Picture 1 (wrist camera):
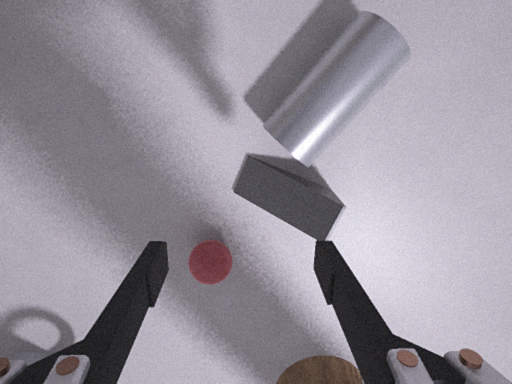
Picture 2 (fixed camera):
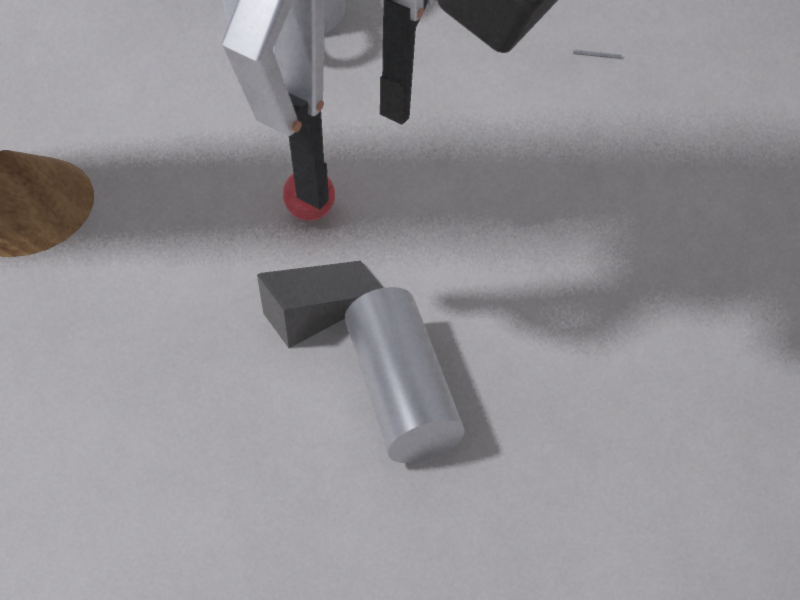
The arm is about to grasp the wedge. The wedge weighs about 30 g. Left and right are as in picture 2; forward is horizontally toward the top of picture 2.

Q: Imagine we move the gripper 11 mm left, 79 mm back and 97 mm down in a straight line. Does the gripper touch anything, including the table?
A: Yes
